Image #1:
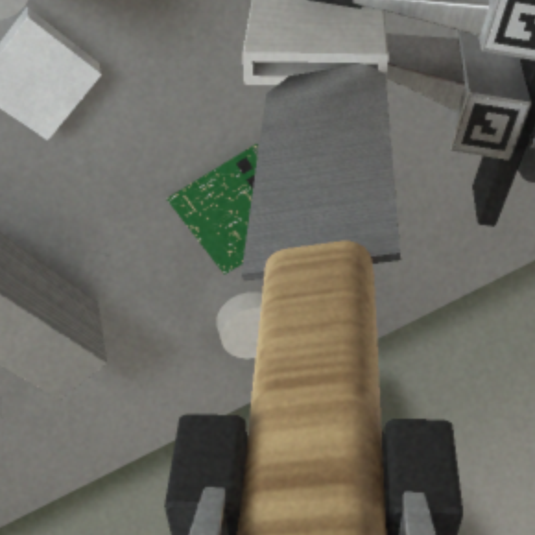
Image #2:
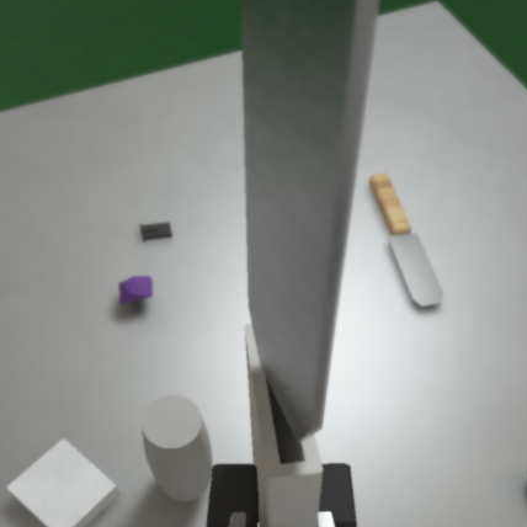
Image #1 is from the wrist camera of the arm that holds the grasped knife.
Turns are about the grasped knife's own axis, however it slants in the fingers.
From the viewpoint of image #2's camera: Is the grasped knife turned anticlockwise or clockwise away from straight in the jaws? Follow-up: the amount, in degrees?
11° anticlockwise
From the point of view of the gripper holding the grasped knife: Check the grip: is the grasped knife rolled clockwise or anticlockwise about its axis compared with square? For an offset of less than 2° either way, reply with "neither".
anticlockwise
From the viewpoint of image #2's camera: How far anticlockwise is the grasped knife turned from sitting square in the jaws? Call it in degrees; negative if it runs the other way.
11
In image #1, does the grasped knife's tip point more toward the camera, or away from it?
away
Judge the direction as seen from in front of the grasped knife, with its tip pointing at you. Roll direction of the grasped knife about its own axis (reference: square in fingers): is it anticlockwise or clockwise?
clockwise
